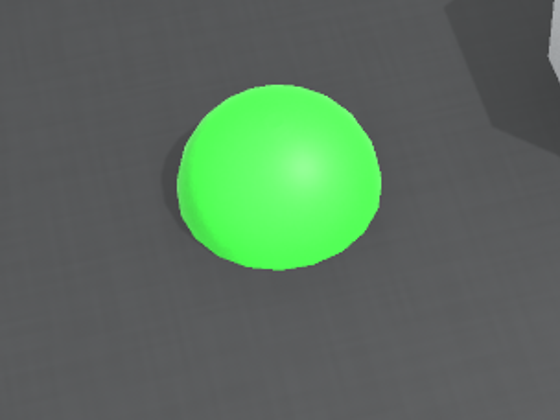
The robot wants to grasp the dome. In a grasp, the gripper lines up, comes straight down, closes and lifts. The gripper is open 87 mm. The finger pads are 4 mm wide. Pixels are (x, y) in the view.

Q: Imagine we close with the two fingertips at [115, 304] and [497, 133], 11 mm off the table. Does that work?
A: No.
